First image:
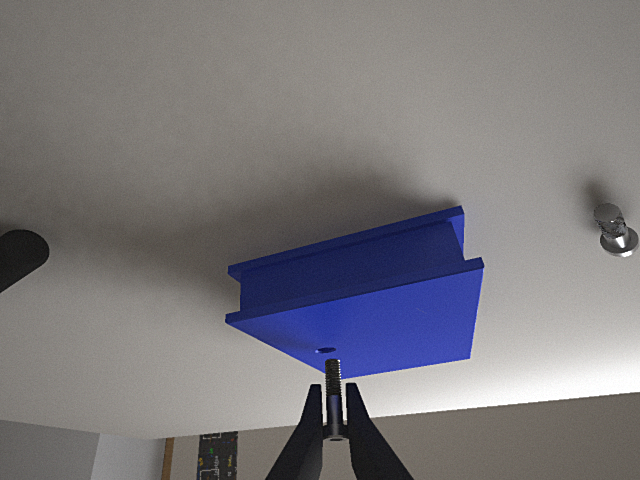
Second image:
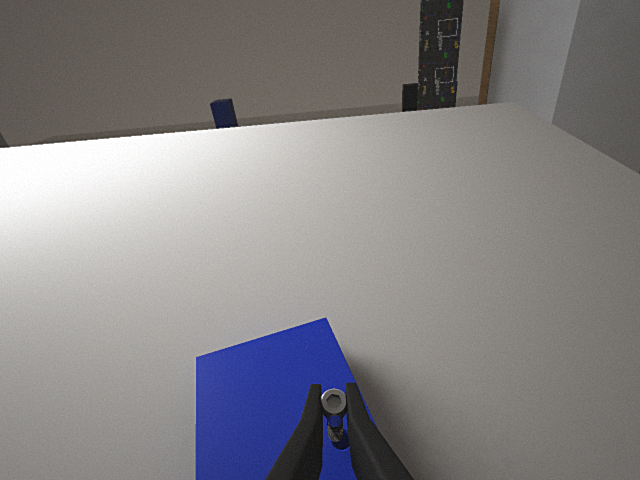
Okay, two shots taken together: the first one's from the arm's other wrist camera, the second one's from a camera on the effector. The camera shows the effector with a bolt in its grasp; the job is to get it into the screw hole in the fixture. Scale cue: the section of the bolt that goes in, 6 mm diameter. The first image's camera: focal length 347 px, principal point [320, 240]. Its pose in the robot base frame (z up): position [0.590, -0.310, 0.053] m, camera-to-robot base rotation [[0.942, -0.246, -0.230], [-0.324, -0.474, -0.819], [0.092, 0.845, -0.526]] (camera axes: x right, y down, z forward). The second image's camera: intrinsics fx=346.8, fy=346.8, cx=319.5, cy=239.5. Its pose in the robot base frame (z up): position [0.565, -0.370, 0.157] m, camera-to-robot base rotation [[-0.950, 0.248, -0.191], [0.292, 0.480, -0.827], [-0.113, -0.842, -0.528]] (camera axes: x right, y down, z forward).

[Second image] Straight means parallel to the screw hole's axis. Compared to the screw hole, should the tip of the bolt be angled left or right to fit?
Right.

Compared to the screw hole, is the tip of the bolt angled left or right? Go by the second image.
Left.

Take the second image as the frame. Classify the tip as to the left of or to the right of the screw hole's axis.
left

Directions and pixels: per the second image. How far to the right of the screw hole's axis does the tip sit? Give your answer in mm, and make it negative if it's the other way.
-2

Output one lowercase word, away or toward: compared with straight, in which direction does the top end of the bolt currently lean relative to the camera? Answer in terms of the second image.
toward

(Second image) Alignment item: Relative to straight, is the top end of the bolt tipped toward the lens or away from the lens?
The top end is tipped 8° toward the lens.
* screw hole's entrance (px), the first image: [325, 350]
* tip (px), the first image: [332, 361]
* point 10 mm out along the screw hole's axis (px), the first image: [328, 377]
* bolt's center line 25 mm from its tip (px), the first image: [335, 434]
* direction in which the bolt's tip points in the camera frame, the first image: [-0.02, -0.77, 0.63]
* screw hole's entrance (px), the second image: [341, 439]
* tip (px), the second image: [335, 433]
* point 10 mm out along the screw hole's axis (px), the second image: [339, 425]
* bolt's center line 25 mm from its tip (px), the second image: [334, 403]
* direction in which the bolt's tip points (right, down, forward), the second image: [0.05, 0.77, 0.64]
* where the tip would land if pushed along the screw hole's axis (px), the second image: [336, 439]
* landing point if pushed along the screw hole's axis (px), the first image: [331, 349]

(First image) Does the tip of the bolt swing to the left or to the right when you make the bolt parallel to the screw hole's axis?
left

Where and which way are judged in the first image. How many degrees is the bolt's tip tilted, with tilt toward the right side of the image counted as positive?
4°
